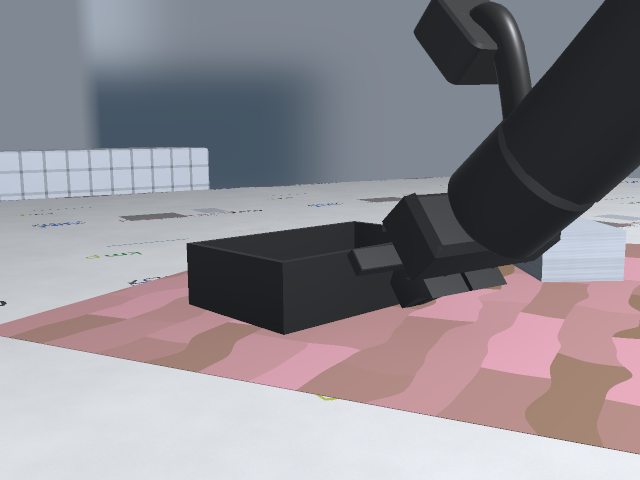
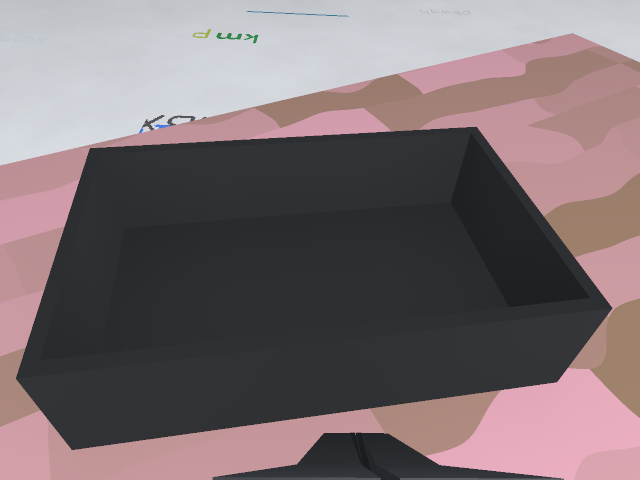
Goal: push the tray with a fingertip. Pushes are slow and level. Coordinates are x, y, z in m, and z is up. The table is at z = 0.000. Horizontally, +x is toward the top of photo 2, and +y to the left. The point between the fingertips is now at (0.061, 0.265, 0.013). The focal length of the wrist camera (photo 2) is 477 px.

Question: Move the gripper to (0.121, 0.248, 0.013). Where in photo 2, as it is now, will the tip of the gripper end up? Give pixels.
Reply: (393, 283)

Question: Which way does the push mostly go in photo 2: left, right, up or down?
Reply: up

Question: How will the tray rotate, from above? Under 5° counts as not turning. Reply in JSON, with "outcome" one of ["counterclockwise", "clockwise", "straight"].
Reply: {"outcome": "counterclockwise"}

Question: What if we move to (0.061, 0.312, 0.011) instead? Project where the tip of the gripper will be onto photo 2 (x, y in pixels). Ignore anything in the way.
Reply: (164, 463)
